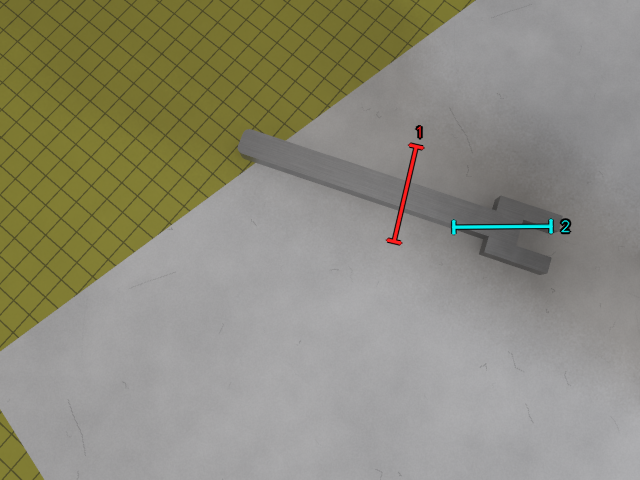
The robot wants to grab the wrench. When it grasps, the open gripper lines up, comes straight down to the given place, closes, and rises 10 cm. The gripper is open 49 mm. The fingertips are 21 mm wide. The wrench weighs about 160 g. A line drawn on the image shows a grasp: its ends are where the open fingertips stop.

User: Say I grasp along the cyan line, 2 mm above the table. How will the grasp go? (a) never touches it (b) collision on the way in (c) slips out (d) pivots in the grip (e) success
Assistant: b
